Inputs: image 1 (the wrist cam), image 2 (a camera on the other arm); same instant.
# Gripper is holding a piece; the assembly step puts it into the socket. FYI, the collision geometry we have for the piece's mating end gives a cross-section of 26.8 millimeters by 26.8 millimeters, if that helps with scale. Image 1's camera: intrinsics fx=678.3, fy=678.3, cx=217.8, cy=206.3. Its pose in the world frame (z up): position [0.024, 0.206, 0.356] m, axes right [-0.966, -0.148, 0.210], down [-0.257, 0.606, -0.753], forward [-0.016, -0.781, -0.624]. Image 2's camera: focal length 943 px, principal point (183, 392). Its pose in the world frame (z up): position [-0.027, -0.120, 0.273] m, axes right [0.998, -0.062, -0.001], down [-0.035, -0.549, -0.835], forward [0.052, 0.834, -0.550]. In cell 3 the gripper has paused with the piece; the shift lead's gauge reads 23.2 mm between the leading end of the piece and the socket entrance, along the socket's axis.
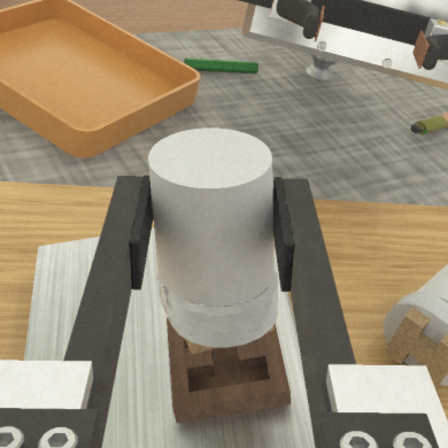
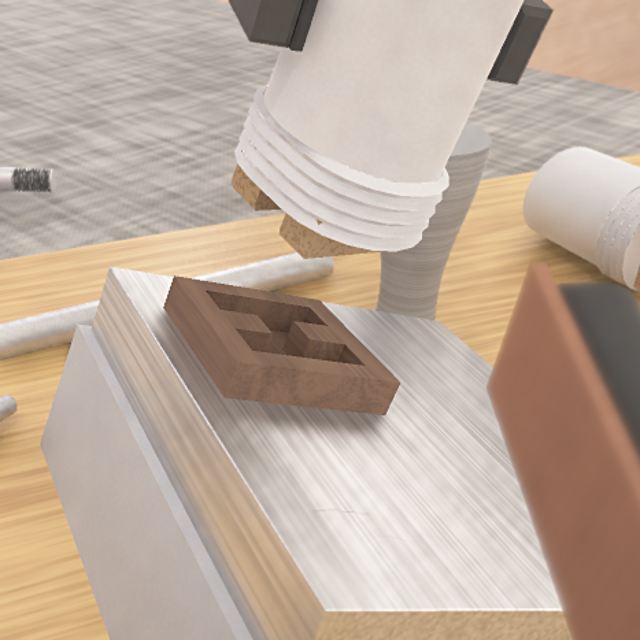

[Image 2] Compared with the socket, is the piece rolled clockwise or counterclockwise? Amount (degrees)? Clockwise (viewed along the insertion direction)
15° counterclockwise
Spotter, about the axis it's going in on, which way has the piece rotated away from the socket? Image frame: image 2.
Counterclockwise
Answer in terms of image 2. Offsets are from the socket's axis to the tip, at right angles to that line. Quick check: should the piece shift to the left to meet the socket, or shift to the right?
It should shift to the right.
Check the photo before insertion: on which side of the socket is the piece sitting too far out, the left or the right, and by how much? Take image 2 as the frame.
The left, 2.0 mm
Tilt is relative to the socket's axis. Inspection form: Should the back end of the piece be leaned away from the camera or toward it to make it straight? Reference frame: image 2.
The back end should be leaned 12° away from the camera.
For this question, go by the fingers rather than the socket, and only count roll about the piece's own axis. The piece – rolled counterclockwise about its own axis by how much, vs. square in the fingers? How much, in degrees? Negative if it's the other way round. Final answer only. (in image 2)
+21
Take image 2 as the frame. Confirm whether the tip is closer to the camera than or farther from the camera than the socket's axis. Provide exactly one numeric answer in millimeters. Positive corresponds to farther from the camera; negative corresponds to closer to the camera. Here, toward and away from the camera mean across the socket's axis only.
+3.2
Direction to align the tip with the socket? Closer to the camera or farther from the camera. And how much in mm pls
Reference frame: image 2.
3.2 mm closer
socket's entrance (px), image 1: (224, 352)
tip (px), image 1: (218, 317)
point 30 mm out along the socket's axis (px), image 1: (214, 294)
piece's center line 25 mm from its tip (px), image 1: (214, 252)
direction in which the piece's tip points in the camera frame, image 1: [0.04, 0.86, 0.51]
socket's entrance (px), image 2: (283, 327)
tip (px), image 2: (315, 219)
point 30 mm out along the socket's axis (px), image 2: (335, 194)
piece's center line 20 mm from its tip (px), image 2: (352, 130)
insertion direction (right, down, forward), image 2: [-0.30, 0.85, 0.44]
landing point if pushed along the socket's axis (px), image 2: (276, 319)
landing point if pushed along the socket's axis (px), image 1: (225, 361)
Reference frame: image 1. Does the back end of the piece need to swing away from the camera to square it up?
No
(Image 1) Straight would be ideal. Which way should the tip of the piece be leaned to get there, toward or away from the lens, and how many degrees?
Away from the lens, 11°
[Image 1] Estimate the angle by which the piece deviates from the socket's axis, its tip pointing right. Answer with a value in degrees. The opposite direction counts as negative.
-5
